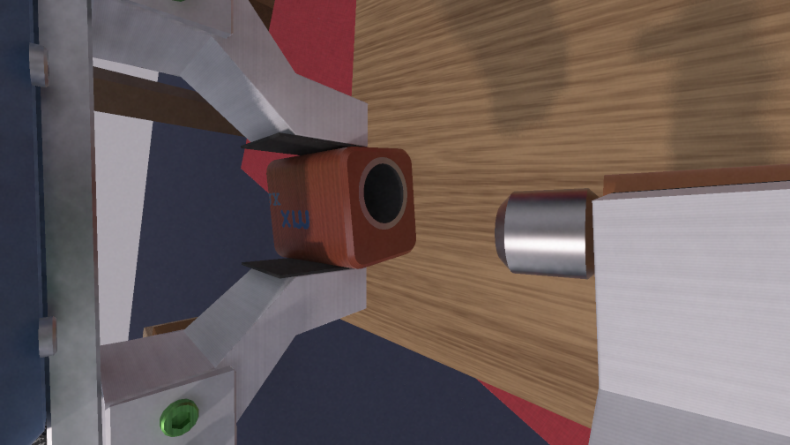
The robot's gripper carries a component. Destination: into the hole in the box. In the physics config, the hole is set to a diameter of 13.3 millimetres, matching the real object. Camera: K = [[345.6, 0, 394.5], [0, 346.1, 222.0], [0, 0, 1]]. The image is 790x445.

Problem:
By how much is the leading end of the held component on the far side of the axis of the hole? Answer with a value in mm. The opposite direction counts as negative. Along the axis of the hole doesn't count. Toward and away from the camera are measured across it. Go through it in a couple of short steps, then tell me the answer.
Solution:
Tip at x=503, y=232, hole at x=384, y=193
Gap along the axis ≈ 29.0 mm
Pushed straight in, it lands at x=373, y=226
Its miss has a component of 11.5 px nearer to the camera
Scale that way ≈ 3.11 px/mm
Offset = 11.5 / 3.11 = 3.7 mm
Answer: -3.7

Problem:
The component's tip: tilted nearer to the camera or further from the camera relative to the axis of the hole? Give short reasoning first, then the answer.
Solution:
Tip at x=503, y=232
10 mm back along its center line: x=572, y=233
If it were straight, that would be at x=570, y=235
The difference has a component of 2.4 px further from the camera
At about 1.82 px/mm, that's 2.4 / 1.82 = 1.3 mm
Its back end leans asin(1.3 / 10) = 7° that way, so its tip points nearer to the camera
Answer: Nearer

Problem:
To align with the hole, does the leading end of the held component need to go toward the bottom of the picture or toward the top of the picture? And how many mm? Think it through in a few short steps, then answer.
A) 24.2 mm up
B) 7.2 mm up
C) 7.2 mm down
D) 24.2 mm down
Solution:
Tip at x=503, y=232, hole at x=384, y=193
Gap along the axis ≈ 29.0 mm
Pushed straight in, it lands at x=373, y=226
Its miss has a component of 32.9 px toward the bottom of the picture
Scale that way ≈ 4.57 px/mm
Offset = 32.9 / 4.57 = 7.2 mm
Answer: B

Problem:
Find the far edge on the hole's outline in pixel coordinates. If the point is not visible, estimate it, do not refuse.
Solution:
x=403, y=194

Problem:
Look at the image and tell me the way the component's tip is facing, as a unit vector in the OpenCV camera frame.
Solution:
[-0.84, 0.00, 0.54]

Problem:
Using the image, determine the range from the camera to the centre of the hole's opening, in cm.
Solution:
7.7 cm

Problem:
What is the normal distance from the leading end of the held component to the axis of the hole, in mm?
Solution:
8.1 mm
